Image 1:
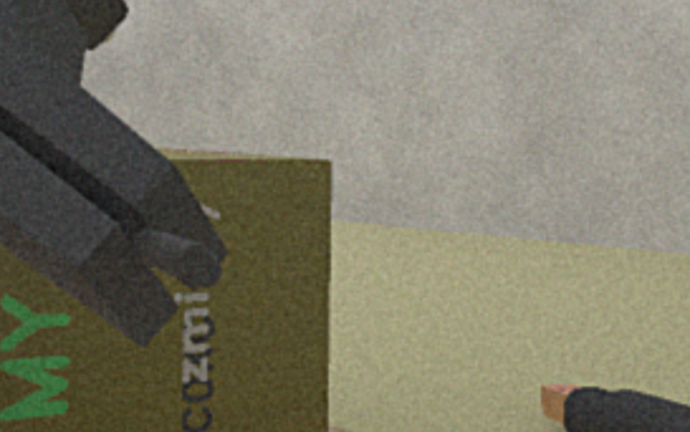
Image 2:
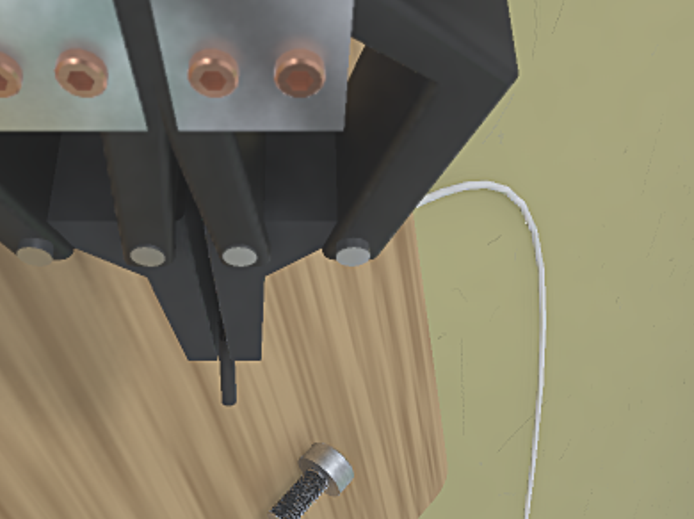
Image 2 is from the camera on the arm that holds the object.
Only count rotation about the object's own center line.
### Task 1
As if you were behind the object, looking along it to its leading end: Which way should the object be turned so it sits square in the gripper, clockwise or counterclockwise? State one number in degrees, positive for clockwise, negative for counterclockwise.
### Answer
0
